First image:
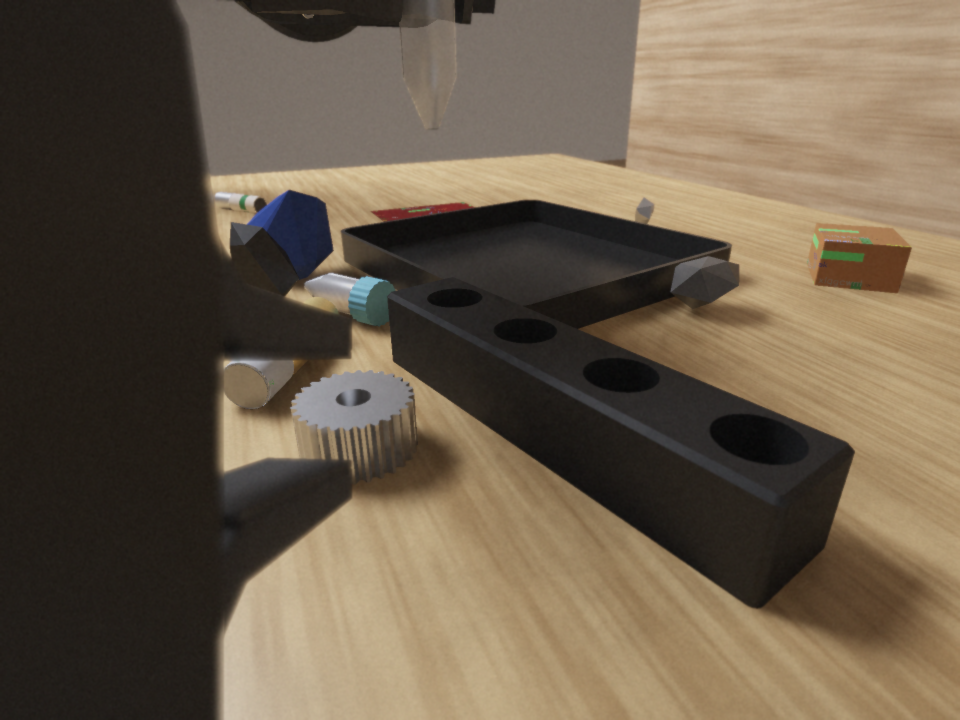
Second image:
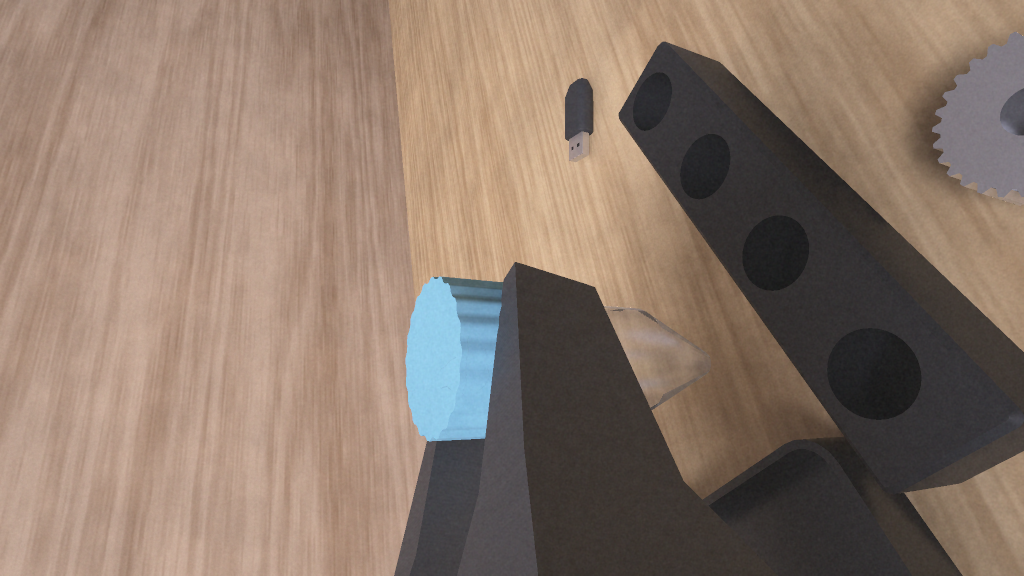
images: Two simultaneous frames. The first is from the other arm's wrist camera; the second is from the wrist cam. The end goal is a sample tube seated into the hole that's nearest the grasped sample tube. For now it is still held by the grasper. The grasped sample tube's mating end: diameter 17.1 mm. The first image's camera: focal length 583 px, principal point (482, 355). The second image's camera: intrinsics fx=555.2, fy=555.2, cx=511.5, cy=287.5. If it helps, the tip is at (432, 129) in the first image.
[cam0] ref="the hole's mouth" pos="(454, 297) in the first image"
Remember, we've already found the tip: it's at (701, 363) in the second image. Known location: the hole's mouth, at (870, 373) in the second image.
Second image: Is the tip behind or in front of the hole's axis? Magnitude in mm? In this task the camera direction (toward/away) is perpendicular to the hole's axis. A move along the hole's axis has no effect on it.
5 mm in front
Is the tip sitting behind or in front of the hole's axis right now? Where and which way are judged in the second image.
in front
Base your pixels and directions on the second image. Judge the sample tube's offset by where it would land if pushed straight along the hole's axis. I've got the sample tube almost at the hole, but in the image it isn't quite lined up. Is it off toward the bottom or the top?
top
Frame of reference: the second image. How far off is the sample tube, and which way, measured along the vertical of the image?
1 mm toward the top
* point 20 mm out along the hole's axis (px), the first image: (452, 245)
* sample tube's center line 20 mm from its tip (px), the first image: (428, 60)
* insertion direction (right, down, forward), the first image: [0.01, 0.90, 0.43]
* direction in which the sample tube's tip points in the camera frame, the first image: [0.01, 0.90, 0.43]
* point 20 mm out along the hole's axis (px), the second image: (815, 372)
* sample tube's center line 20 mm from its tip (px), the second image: (607, 361)
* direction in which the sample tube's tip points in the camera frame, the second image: [0.88, 0.08, 0.46]
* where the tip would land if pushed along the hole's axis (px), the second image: (896, 367)
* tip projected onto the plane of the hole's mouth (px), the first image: (439, 299)
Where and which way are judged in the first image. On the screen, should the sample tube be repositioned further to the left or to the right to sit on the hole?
It should be repositioned further to the right.
